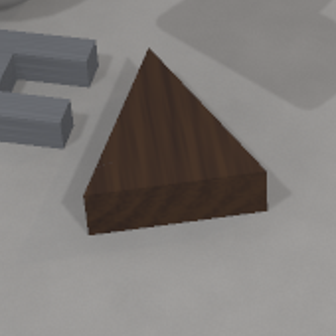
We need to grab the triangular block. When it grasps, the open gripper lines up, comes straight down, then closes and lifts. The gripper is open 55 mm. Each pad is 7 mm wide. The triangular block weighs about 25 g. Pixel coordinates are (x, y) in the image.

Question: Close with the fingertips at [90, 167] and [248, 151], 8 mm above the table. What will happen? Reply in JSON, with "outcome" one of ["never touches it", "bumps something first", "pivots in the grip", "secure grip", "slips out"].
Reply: {"outcome": "secure grip"}
